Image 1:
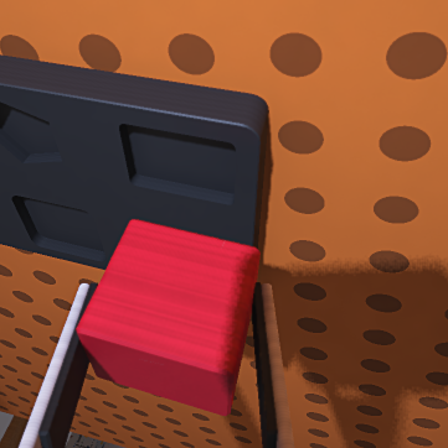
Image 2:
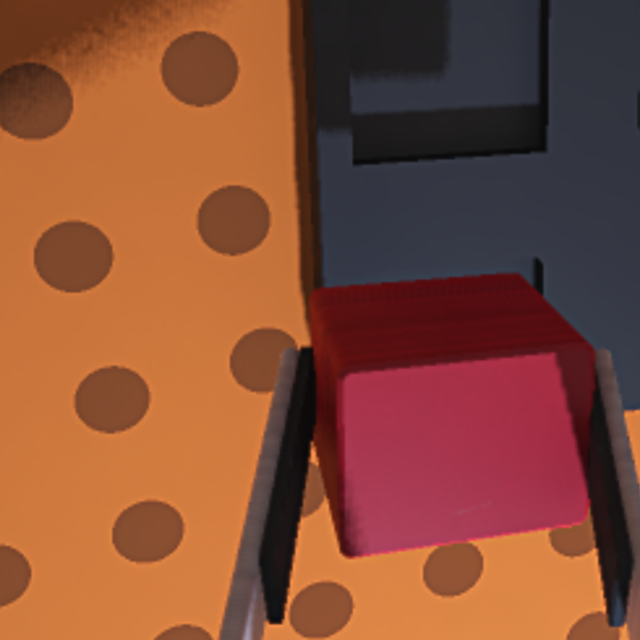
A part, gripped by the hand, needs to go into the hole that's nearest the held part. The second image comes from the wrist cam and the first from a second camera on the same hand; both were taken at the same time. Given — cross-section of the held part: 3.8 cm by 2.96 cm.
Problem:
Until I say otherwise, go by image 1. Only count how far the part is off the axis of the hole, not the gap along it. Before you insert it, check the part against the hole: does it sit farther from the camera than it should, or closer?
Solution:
Farther
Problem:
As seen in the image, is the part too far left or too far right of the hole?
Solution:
Too far right
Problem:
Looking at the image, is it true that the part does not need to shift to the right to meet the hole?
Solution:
Yes
